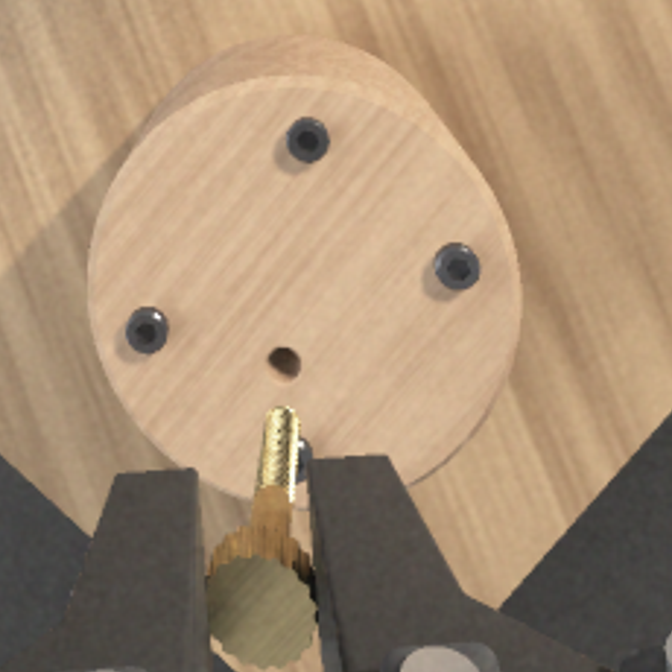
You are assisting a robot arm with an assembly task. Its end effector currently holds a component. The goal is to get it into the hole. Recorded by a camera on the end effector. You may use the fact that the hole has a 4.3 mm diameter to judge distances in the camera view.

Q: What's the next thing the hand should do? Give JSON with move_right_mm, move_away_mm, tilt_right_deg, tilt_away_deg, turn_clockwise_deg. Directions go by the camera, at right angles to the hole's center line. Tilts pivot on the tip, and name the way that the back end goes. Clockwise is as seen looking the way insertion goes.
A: {"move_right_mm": 0.2, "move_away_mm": 0.5, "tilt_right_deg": 5, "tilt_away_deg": -2, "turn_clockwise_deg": 0}
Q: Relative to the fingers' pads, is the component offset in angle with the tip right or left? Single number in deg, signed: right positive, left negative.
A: 10
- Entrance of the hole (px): (284, 366)
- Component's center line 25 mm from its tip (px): (259, 608)
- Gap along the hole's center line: 13 mm
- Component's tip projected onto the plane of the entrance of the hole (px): (282, 361)
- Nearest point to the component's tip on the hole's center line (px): (284, 427)
